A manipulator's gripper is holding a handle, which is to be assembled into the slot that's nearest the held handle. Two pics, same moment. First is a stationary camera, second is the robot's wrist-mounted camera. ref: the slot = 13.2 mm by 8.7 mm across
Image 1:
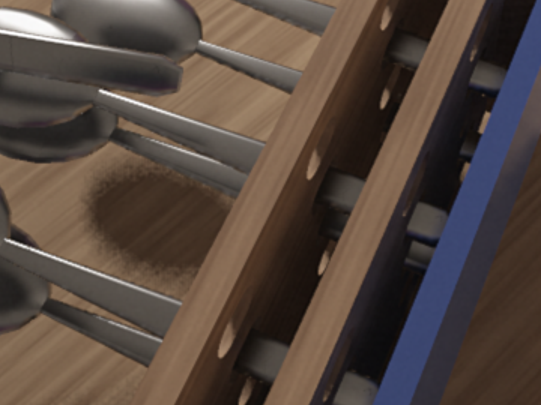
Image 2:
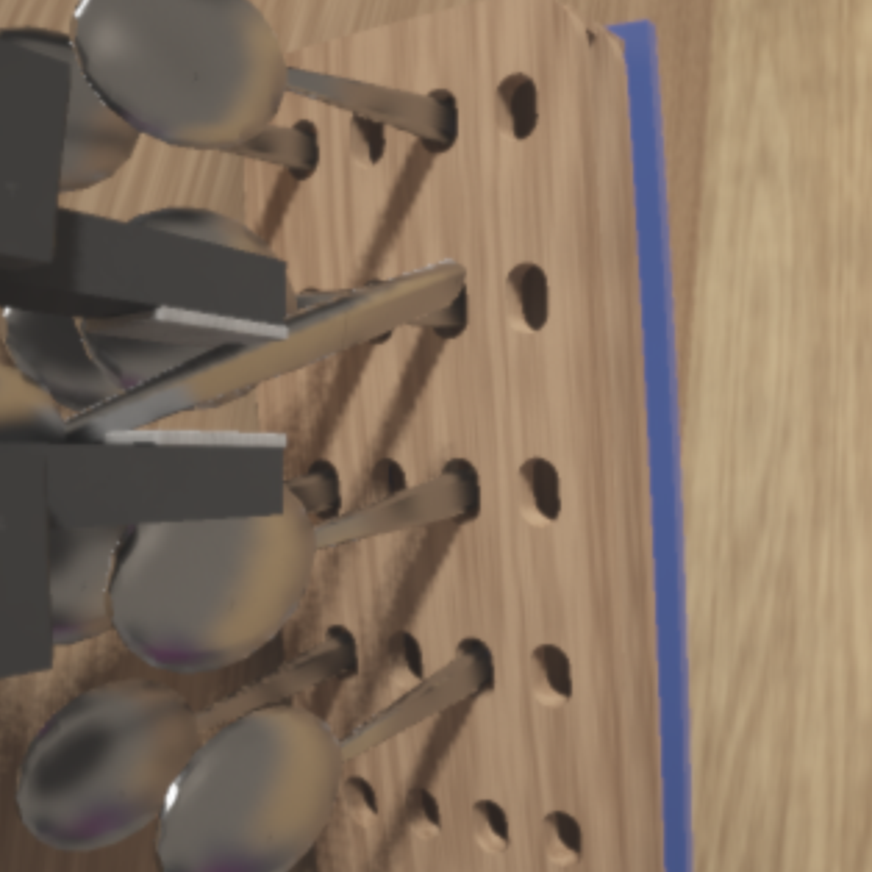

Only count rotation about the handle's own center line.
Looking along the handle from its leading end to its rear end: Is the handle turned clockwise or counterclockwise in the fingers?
counterclockwise
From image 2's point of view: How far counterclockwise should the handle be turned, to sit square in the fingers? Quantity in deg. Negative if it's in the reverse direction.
31.4
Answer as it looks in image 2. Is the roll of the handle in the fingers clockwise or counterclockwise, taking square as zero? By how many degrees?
clockwise, 31.4°
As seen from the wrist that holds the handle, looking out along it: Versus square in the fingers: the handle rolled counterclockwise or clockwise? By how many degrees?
clockwise, 31.4°
